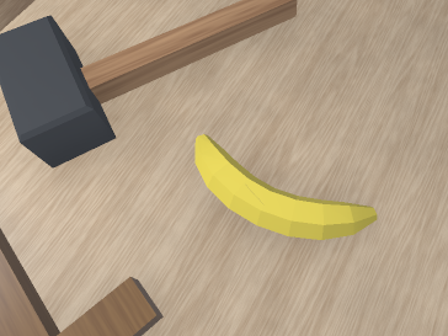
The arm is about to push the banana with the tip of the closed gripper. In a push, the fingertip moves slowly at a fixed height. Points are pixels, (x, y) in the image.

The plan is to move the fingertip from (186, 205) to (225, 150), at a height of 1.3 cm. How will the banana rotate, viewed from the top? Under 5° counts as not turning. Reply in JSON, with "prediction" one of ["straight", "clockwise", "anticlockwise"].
{"prediction": "clockwise"}
